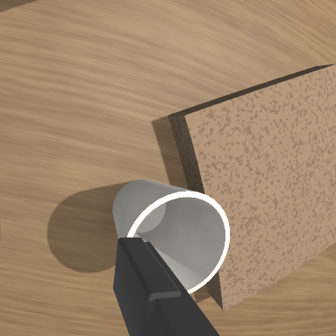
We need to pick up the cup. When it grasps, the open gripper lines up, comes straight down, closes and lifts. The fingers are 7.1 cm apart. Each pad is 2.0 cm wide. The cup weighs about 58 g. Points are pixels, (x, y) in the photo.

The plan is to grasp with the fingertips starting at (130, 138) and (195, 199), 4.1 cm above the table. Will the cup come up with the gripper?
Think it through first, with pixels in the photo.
Way in: a finger hits the cup at (226, 237).
Answer: No
